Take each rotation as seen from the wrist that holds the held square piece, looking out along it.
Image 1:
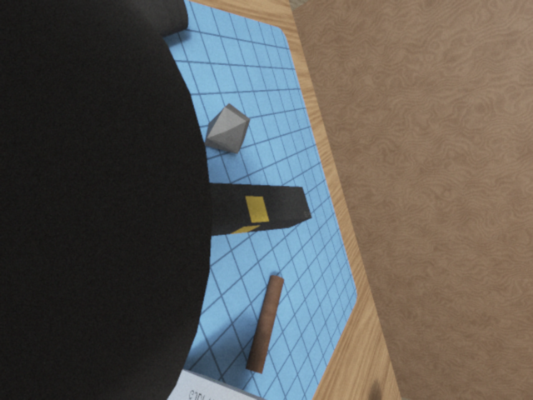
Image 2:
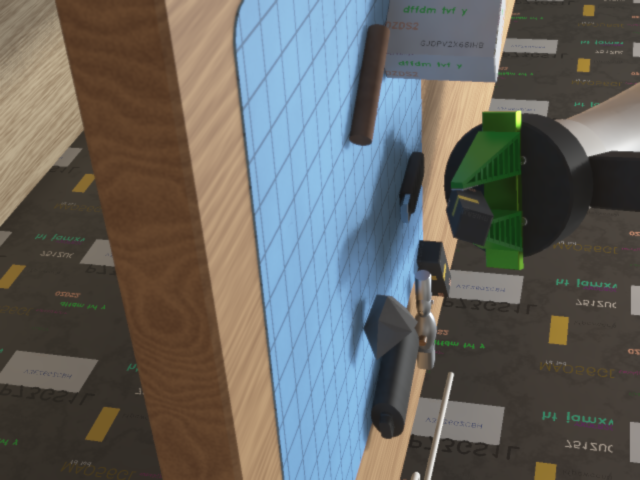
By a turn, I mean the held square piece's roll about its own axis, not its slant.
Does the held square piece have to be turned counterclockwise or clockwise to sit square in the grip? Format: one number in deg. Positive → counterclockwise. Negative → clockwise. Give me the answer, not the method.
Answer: -19
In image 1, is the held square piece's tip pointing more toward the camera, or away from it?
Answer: Away
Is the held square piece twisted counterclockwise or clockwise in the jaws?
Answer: Counterclockwise
